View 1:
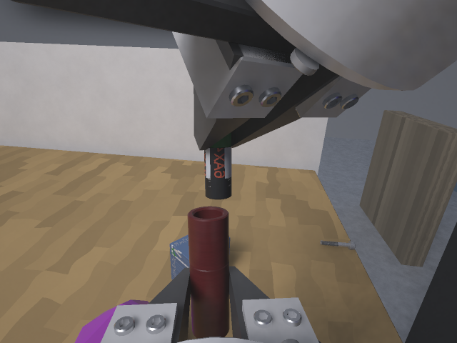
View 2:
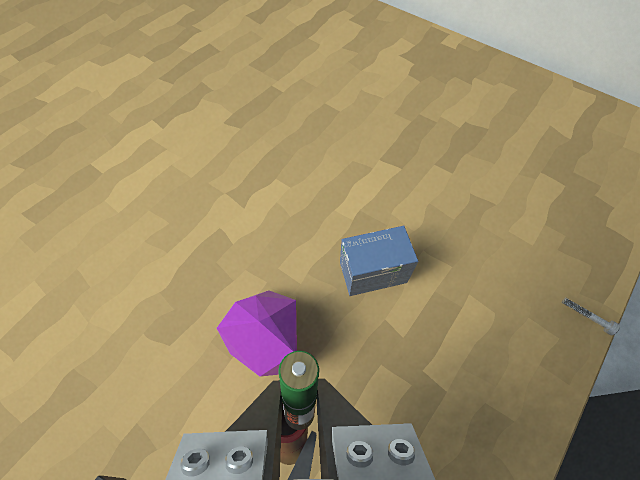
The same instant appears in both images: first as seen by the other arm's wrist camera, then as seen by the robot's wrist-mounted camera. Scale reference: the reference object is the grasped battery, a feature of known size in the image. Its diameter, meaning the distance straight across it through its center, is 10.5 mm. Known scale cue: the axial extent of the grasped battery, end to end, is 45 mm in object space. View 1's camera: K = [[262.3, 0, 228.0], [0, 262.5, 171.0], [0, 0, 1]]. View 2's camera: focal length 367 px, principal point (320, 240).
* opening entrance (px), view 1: (208, 212)
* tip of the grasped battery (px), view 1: (218, 196)
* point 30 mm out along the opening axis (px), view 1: (206, 135)
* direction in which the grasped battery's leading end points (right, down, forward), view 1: [0.01, 0.98, 0.20]
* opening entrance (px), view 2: (286, 417)
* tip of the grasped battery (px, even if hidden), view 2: (299, 413)
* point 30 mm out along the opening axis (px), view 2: (283, 393)
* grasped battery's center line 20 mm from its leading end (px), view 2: (299, 397)
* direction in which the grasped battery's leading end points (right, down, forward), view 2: [-0.04, 0.62, 0.78]
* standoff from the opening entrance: 6 mm
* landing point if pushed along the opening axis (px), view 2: (299, 417)
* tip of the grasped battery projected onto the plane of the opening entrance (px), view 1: (218, 210)
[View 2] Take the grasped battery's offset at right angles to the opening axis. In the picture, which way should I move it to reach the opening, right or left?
left
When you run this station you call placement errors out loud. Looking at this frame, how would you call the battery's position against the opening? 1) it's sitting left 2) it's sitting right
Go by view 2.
2
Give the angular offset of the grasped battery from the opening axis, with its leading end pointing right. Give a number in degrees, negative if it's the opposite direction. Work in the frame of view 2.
0
